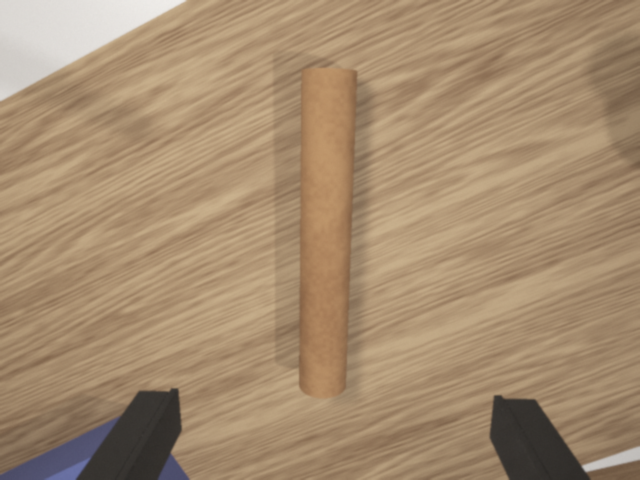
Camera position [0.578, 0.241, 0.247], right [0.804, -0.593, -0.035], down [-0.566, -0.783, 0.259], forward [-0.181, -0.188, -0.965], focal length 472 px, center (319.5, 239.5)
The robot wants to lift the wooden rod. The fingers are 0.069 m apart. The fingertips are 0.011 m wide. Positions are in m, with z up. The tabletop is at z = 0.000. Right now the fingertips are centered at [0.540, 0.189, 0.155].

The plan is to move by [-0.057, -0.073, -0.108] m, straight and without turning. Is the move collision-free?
Yes

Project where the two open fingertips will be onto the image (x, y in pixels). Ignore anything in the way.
[260, 439] and [400, 442]

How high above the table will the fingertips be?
0.047 m
